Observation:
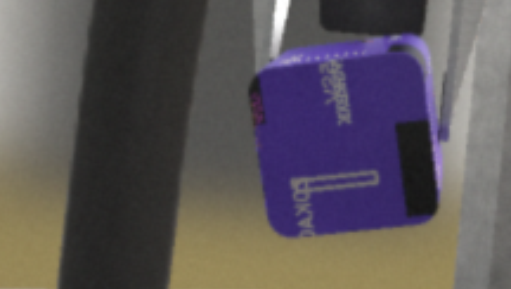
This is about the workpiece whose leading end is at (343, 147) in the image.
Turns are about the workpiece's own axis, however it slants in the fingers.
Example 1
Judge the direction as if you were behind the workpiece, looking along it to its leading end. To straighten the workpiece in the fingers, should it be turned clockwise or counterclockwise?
Counterclockwise
